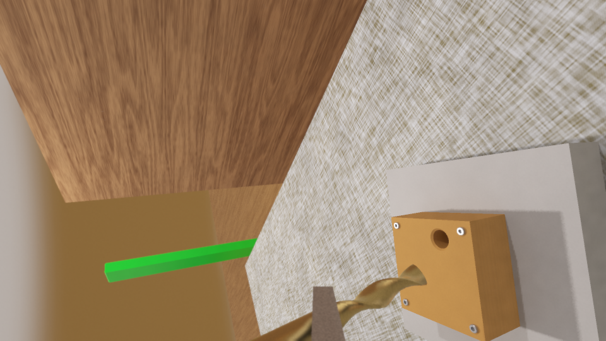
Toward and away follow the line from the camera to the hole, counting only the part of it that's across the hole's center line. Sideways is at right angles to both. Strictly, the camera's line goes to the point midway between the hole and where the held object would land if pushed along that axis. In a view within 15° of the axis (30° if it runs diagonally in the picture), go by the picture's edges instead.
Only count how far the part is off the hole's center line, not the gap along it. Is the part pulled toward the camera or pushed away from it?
pulled
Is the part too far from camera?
No
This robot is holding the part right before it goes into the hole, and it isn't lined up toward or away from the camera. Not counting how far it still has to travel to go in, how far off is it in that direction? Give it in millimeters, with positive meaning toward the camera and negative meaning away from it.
+17 mm
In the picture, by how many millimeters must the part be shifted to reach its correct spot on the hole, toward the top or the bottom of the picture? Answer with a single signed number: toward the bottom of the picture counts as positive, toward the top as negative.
-14 mm
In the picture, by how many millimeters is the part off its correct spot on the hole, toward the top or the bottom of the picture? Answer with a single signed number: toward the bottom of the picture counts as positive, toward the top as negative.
+14 mm
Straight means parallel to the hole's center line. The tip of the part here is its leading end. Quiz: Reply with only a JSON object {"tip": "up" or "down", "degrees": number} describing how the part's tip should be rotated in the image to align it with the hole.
{"tip": "down", "degrees": 7}
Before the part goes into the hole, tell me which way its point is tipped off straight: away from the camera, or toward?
Away
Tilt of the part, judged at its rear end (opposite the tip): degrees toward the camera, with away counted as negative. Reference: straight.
3°
